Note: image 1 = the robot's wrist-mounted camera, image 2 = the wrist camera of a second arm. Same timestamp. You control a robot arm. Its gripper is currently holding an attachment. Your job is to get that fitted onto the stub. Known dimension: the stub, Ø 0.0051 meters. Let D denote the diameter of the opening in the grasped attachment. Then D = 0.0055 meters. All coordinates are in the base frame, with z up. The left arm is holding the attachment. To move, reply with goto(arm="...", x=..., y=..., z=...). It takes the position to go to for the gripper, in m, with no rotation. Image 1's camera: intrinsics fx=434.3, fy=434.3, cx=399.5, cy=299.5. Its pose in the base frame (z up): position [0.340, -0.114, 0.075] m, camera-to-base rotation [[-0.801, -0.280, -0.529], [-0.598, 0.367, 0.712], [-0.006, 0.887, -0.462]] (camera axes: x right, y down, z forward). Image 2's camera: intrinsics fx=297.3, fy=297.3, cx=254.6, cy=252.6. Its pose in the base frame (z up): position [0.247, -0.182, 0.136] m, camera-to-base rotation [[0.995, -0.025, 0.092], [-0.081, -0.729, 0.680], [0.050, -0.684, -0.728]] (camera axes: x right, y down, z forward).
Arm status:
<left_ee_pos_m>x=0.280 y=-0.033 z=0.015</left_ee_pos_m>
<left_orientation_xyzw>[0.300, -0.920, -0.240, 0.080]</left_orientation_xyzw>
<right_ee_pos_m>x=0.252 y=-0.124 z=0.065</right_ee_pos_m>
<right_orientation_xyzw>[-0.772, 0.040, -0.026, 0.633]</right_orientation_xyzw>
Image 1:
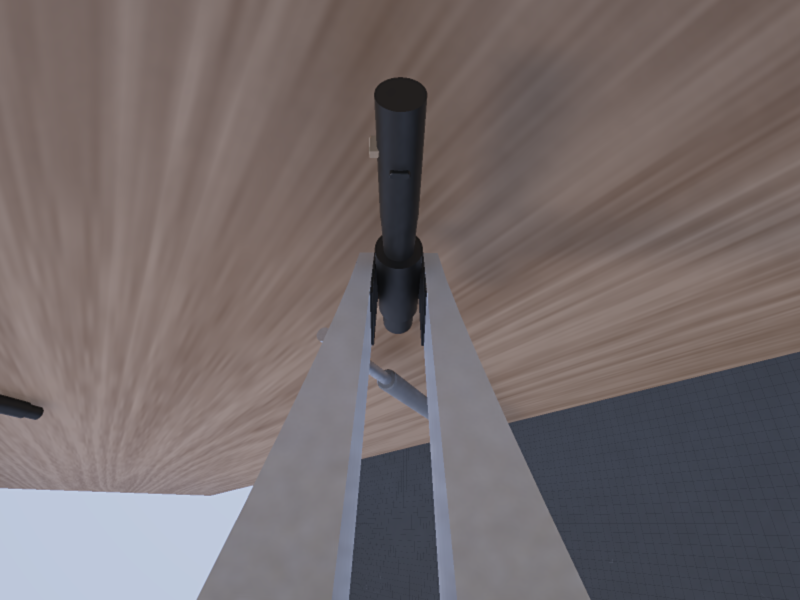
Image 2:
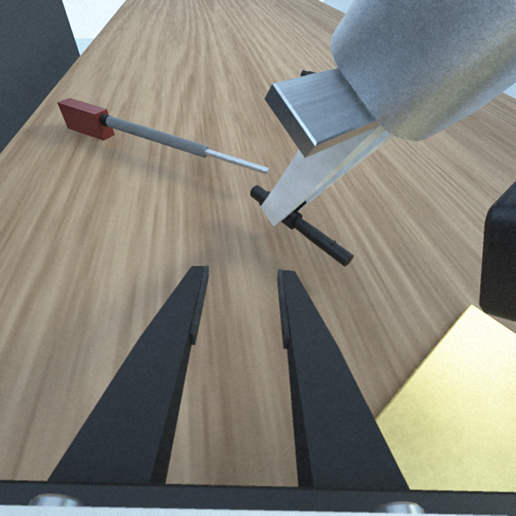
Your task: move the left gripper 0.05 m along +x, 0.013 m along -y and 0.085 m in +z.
goto(arm="left", x=0.330, y=-0.046, z=0.100)
